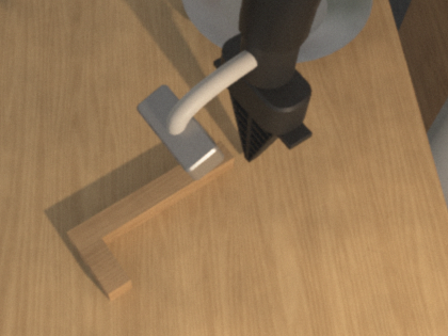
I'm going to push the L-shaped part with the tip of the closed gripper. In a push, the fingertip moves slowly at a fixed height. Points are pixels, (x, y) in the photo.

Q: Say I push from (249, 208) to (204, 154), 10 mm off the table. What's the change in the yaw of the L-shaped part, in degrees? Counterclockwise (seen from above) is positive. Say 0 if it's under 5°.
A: 14
